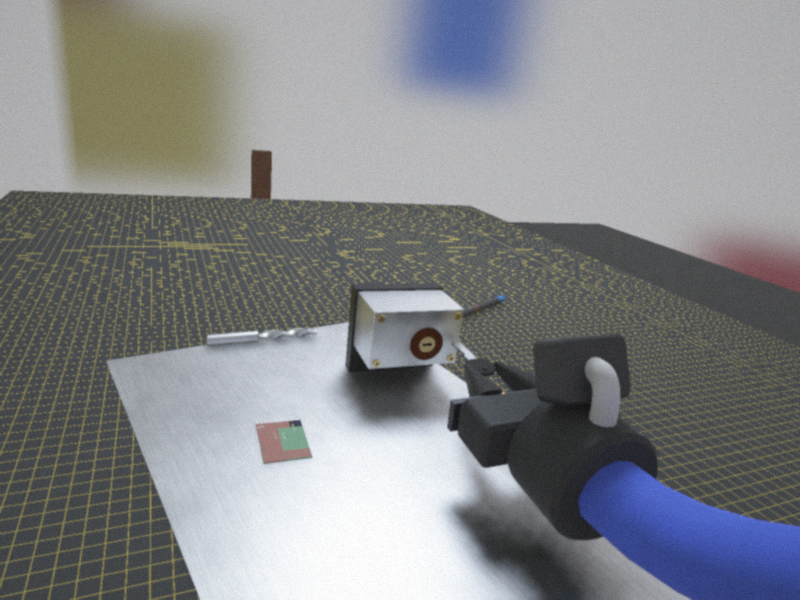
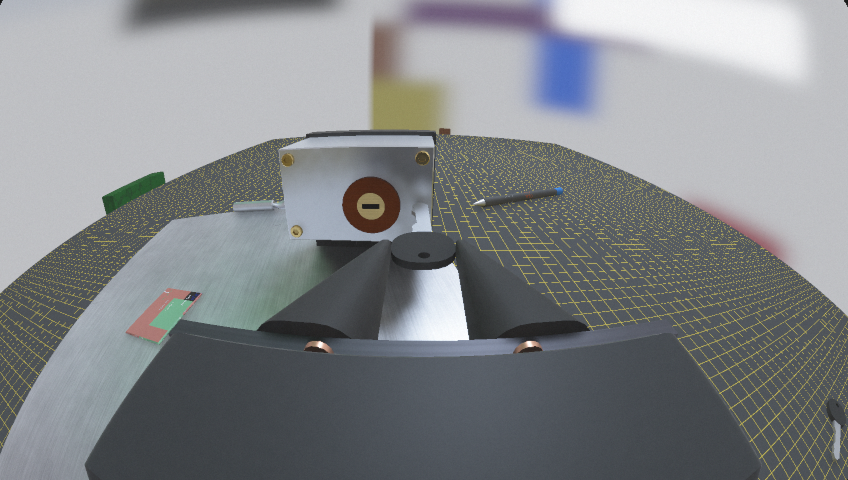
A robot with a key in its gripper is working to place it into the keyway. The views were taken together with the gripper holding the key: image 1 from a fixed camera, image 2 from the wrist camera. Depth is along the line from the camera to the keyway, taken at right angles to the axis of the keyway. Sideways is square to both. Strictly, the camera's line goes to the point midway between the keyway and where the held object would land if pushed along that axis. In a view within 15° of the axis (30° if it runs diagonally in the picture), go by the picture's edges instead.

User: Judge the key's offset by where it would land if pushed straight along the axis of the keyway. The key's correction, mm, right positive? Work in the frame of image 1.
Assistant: -17.5 mm

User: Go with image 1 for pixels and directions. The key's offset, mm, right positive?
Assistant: 17.5 mm

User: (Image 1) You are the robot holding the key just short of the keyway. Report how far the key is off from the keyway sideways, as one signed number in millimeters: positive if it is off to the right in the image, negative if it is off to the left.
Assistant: +17.5 mm

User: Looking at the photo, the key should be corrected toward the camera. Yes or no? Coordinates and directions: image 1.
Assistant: Yes

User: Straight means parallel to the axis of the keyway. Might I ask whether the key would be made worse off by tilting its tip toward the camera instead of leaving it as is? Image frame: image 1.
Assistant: Yes
